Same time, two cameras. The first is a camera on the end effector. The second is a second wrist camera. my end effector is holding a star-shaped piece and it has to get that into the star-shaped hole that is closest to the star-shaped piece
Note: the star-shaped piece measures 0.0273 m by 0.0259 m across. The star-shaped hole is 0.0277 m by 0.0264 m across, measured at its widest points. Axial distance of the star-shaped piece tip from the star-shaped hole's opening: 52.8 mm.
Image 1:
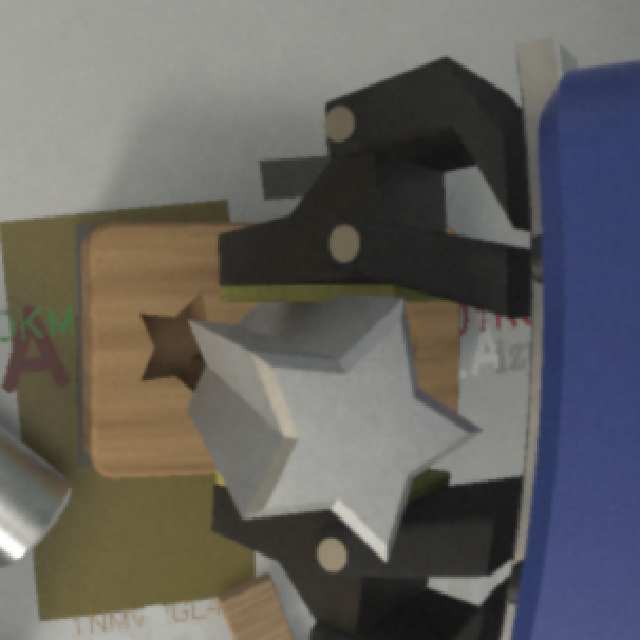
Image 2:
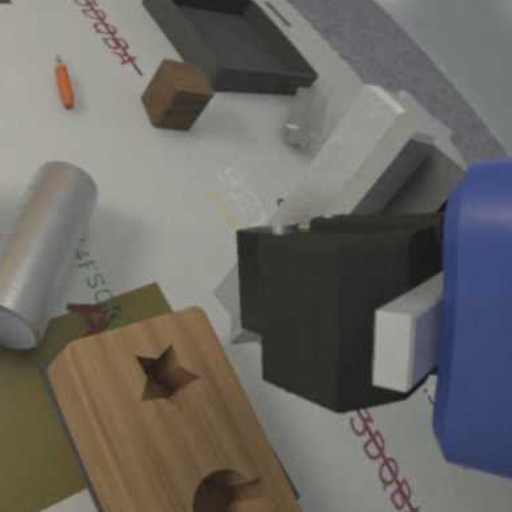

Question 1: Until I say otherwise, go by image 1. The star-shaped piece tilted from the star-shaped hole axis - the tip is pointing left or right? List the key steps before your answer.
Tip at (246, 364)
50 mm back along its center line: (307, 402)
If it were straight, that would be at (360, 395)
The difference has a component of 50.4 px left
At about 6.95 px/mm, that's 50.4 / 6.95 = 7.3 mm
Its tail end leans asin(7.3 / 50) = 8° that way, so its tip points right
Final answer: right
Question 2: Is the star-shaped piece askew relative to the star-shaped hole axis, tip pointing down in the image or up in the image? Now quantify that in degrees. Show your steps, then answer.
Tip at (246, 364)
50 mm back along its center line: (307, 402)
If it were straight, that would be at (360, 395)
The difference has a component of 5.3 px down in the image
At about 7.77 px/mm, that's 5.3 / 7.77 = 0.7 mm
Its tail end leans asin(0.7 / 50) = 1° that way, so its tip points up in the image
Final answer: up, 1 degree
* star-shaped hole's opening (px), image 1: (184, 346)
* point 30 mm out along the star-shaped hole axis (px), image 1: (215, 355)
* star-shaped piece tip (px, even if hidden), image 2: (252, 321)
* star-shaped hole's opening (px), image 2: (166, 377)
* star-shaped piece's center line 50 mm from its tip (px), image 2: (361, 199)
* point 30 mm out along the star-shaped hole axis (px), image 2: (210, 349)
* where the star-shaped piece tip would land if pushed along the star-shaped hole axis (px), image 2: (166, 377)
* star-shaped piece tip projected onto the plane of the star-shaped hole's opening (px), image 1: (184, 346)
